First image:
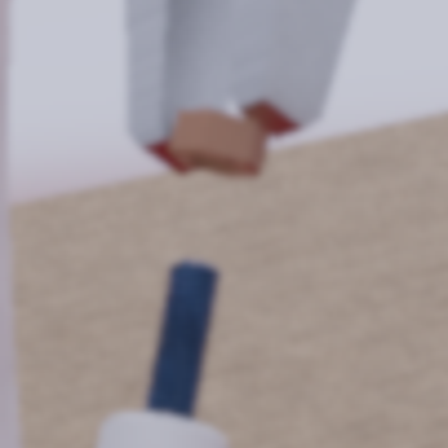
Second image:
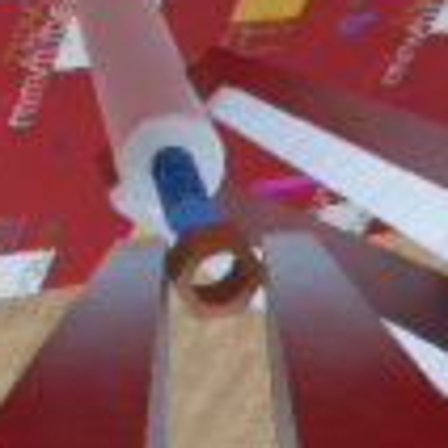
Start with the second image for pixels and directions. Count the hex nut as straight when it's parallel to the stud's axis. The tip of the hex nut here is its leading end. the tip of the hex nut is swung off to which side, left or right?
left
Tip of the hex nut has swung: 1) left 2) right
1
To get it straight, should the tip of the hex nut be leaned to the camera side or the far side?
Lean it 8° to the far side.
